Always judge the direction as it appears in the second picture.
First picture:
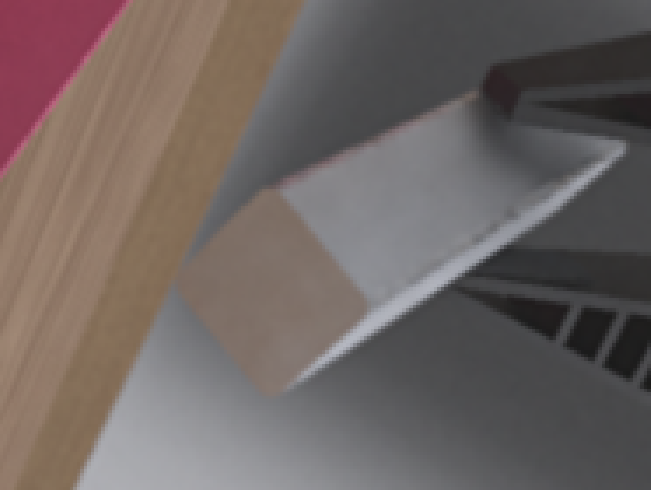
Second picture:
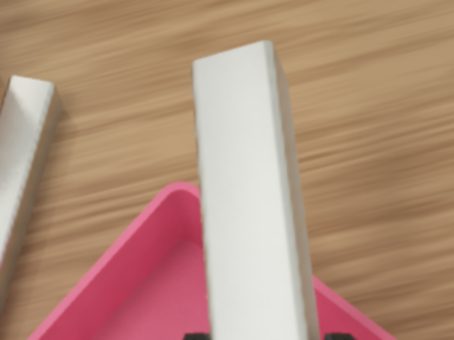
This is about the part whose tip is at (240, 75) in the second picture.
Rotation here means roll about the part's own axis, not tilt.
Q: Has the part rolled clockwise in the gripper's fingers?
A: No

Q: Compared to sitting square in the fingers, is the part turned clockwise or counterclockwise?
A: Counterclockwise
